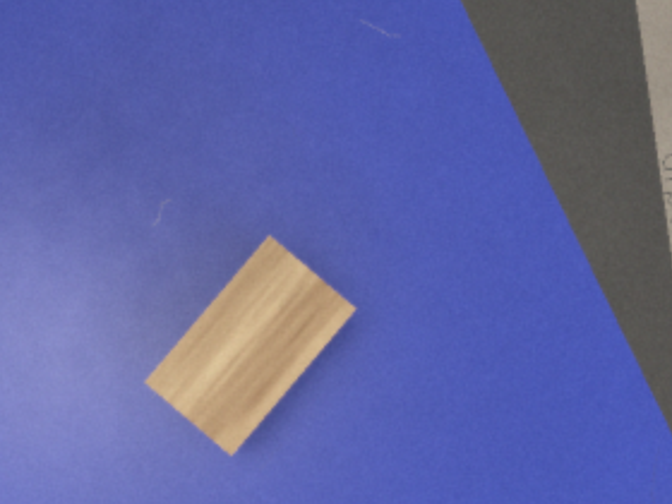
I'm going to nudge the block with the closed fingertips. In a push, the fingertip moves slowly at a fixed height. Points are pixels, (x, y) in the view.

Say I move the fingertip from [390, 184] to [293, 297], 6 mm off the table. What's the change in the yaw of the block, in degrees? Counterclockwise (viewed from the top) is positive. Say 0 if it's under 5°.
0
